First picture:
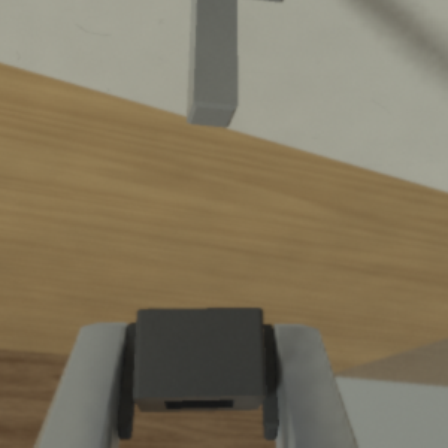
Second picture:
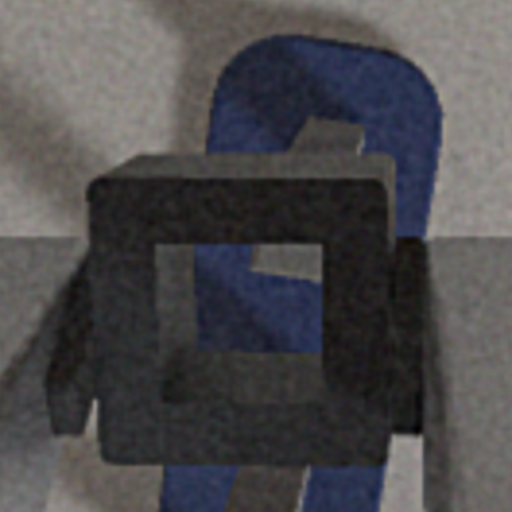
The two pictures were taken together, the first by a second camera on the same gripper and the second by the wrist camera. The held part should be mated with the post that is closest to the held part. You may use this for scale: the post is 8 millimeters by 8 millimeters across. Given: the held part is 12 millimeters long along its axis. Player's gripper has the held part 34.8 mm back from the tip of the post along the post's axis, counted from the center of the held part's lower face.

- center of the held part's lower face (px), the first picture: (199, 321)
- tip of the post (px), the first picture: (211, 117)
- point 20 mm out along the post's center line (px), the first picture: (209, 223)
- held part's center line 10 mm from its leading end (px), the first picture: (199, 388)
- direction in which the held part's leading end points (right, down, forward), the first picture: [-0.02, -0.87, 0.49]
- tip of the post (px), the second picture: (294, 239)
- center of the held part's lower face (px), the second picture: (266, 282)
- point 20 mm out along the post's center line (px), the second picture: (272, 291)
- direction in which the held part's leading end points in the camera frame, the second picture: [0.02, -0.20, 0.98]
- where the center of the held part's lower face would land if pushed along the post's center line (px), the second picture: (306, 194)
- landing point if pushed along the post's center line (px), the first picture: (204, 129)

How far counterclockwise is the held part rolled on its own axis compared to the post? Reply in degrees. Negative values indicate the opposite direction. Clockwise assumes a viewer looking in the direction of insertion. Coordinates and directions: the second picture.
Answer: +9

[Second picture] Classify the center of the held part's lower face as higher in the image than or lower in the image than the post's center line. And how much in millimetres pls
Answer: higher, 4 mm

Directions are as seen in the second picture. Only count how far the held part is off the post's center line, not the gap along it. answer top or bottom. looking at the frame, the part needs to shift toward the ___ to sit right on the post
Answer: bottom

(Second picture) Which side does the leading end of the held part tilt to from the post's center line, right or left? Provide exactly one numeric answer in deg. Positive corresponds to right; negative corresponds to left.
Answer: +1

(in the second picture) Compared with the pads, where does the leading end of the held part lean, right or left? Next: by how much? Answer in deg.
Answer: right, 1°
